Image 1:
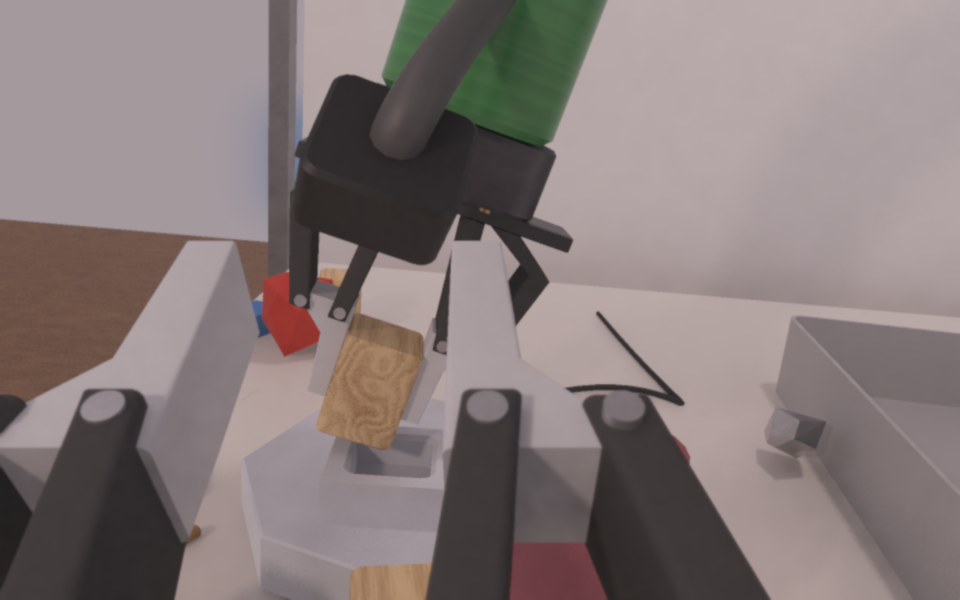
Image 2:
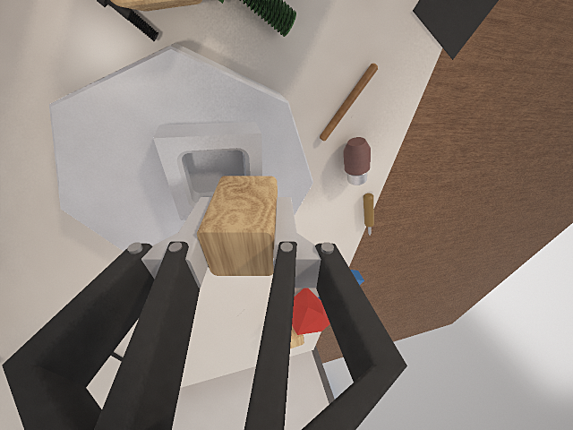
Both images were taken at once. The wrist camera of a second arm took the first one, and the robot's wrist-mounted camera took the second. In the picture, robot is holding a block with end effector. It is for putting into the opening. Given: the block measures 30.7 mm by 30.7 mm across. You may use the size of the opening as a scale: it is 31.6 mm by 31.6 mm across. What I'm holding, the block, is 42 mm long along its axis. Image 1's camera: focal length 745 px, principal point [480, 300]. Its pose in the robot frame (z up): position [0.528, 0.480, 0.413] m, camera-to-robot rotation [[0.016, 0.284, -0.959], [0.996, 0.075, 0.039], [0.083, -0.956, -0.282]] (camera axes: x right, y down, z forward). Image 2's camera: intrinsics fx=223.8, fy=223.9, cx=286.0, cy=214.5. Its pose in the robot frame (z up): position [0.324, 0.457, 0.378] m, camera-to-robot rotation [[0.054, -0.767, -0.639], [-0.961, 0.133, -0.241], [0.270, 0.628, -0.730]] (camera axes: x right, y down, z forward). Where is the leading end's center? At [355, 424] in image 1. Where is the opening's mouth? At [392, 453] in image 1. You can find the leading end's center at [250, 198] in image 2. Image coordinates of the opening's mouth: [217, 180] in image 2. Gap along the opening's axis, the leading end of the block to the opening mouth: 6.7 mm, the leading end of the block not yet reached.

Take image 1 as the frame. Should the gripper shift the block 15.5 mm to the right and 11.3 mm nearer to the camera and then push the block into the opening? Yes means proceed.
No. Tilt the block's tail end 16° to the left, pivoting on its leading end. Turn it 3° clockwise, as seen from its tail end. Then make that move, and push it straight in.
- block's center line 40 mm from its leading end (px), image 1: [386, 337]
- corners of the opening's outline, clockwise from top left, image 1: [358, 433], [433, 438], [430, 476], [347, 470]
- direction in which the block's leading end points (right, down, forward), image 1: [-0.35, 0.90, 0.25]
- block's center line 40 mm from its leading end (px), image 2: [239, 253]
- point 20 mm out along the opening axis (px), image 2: [219, 201]
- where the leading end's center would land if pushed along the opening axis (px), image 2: [249, 192]
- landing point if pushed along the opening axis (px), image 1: [354, 439]
